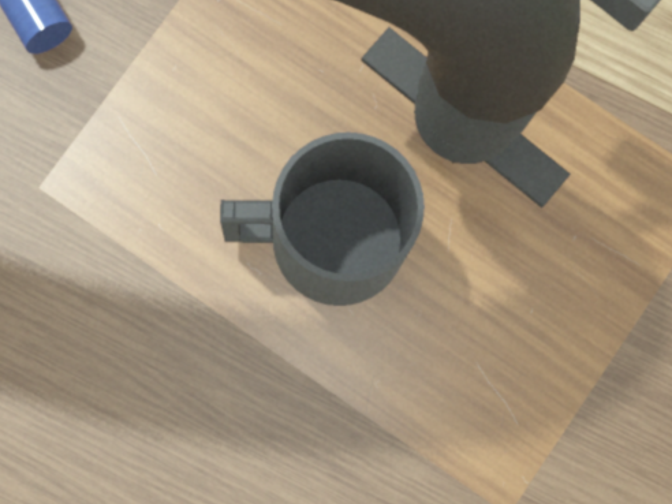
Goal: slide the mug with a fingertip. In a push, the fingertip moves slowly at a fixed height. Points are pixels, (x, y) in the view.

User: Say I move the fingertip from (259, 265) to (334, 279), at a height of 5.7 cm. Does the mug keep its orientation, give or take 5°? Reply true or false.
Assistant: false
